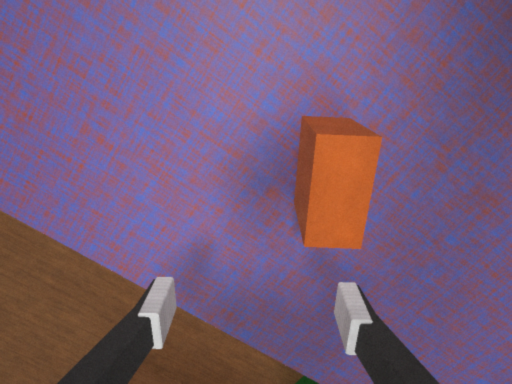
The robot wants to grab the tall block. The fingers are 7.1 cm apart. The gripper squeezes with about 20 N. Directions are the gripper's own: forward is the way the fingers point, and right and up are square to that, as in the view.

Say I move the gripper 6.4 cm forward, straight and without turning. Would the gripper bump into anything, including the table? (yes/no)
yes

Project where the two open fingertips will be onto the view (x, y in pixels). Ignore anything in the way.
[201, 224] and [313, 228]

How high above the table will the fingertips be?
4.2 cm
